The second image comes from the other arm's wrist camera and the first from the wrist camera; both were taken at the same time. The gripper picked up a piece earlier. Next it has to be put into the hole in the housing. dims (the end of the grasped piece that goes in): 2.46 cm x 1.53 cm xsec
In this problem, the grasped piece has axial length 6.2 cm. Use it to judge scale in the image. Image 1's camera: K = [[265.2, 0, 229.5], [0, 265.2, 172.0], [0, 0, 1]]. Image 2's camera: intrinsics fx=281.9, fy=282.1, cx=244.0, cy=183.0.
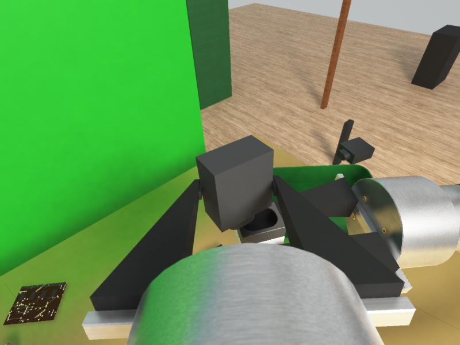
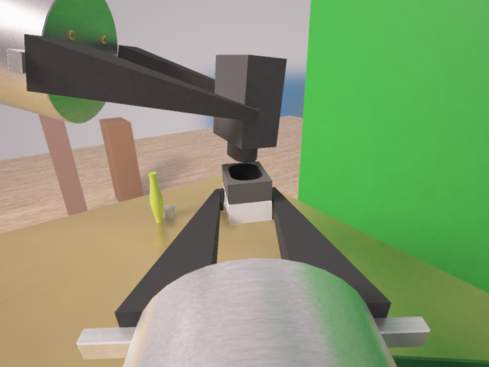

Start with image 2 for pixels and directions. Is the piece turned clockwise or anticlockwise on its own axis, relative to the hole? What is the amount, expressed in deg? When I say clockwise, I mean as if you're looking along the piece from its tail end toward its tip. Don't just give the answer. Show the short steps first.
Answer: Across its tip, its midline runs from [231, 157] to [250, 156]
Matched to the hole, that would run from [230, 156] to [252, 157]
So it's rolled about 18° anticlockwise
So: 18° anticlockwise

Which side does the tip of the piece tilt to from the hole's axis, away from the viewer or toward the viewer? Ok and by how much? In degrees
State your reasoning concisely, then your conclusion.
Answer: If it were straight, the piece would be seen about 72° from end-on
It's seen about 73° from end-on
Its tail end leans 73 - 72 = 1° away from the viewer, so its tip points toward the viewer
So: 1° toward

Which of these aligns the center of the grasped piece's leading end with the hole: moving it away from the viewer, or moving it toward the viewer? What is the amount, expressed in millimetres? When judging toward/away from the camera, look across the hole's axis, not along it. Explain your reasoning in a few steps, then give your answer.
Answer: Image 2: tip at [241, 157], hole at [244, 171]
Image 1: tip at [239, 219], hole at [259, 218]
Let g be the gap along the axis, d the offset away from image 2's camera, and s the offset to the right in image 2
s ≈ -1.9 mm
In image 2 it looks 9.7 mm out along the axis: 0.93 g + 0.36 d = 9.7
In image 1 it looks -15.1 mm across the axis (right is positive): -0.97 d - 0.23 s = -15.1
Solving: g = 4.2 mm, d = 16.0 mm
So: 16.0 mm toward

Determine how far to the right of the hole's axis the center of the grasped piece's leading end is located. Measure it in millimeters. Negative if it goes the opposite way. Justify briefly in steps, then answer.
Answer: Tip at [241, 157], hole at [244, 171]
Gap along the axis ≈ 4.3 mm
Pushed straight in, it lands at [241, 163]
Its miss has a component of 2.9 px to the left
Scale that way ≈ 1.53 px/mm
Offset = 2.9 / 1.53 = 1.9 mm
So: -1.9

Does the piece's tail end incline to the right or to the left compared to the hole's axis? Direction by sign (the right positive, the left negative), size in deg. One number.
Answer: 6

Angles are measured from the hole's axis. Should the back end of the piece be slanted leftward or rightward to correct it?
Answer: It should be slanted leftward.

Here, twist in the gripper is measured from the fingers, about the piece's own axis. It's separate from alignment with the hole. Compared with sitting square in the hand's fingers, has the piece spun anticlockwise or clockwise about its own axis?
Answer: anticlockwise
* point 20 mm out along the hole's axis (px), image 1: [260, 202]
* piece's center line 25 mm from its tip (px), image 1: [237, 195]
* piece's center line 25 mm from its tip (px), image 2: [244, 119]
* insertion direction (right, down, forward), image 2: [0.03, 0.92, 0.40]
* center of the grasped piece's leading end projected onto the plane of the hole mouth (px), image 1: [239, 222]

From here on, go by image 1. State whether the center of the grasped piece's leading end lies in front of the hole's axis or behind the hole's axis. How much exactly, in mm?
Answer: 4.6 mm in front

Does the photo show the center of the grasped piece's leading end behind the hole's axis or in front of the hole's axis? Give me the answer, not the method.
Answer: in front
